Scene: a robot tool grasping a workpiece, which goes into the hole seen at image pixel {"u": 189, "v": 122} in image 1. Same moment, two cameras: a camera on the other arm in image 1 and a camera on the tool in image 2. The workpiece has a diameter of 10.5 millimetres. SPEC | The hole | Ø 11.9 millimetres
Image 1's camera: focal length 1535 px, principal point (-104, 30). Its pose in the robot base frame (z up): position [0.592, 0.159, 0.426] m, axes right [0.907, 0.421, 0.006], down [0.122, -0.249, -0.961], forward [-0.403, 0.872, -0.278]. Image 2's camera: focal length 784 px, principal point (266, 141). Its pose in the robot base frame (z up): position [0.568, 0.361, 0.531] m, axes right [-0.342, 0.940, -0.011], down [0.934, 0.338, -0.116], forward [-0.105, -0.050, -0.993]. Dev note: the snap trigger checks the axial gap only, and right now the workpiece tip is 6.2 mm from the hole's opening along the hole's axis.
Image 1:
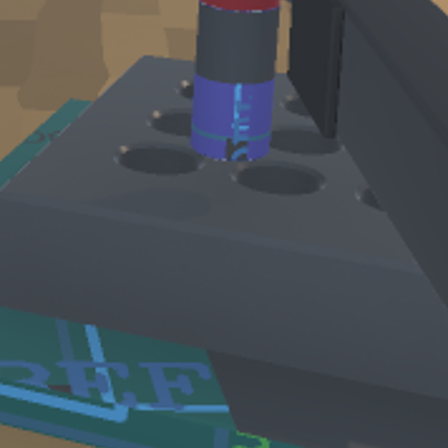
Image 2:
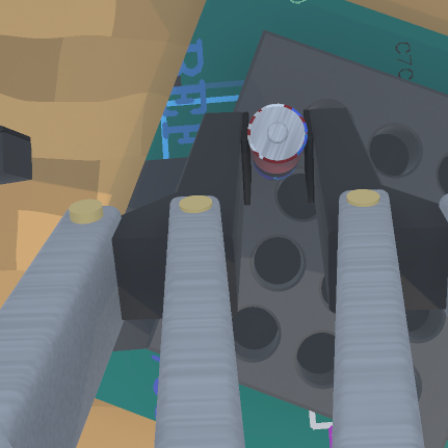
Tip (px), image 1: (229, 149)
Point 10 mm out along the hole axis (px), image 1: (193, 60)
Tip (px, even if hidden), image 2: (275, 157)
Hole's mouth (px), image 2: (395, 150)
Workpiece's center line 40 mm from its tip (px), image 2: (277, 136)
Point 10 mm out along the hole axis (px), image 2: (401, 145)
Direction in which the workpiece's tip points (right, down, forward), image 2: [0.00, 0.12, 0.99]
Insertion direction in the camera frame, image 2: [0.01, 0.12, 0.99]
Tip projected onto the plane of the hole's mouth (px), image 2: (275, 160)
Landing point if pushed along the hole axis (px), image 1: (226, 191)
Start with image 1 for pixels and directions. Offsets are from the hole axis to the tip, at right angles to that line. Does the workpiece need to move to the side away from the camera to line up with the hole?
Yes
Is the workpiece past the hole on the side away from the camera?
No
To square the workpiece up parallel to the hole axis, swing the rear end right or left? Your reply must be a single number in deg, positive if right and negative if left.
0.1
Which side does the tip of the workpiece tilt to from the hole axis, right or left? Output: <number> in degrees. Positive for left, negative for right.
-0.1
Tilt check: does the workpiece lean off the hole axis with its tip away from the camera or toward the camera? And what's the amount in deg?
Toward, 0.4°
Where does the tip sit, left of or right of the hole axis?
Right
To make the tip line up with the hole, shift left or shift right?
Left
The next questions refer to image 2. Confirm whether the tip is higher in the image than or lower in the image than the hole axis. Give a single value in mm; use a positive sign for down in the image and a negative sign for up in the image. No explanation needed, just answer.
2
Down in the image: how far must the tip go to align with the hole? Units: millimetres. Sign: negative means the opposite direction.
-2
